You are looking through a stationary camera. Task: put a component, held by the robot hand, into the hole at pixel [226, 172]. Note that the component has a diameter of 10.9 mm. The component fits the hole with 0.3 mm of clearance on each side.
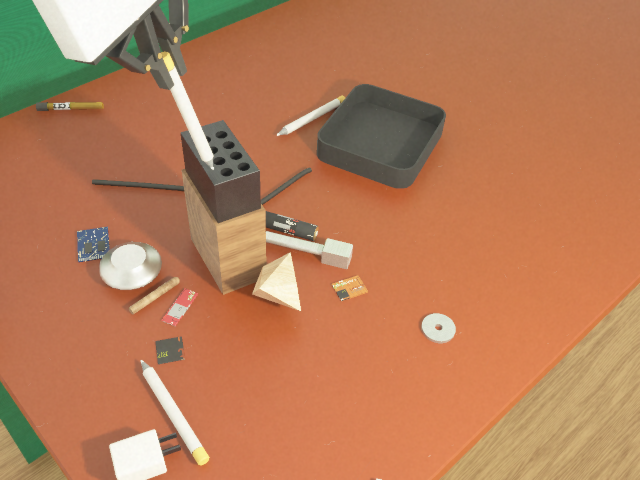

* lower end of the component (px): (212, 169)
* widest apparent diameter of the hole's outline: 13 px
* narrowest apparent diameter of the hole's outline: 8 px
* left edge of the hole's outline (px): (220, 172)
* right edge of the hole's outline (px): (233, 171)
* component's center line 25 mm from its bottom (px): (203, 148)
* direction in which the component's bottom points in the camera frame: [0.20, 0.64, 0.74]
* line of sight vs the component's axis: 51°
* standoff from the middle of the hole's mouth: 0.001 m
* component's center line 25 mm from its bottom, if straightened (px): (210, 147)

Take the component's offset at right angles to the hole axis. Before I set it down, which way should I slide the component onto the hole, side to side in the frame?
Right

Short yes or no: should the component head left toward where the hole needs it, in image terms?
No

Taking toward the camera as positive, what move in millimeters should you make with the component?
4 mm

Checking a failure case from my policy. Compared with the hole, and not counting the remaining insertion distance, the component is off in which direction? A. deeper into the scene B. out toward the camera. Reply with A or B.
A

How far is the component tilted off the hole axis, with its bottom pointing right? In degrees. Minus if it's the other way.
+14
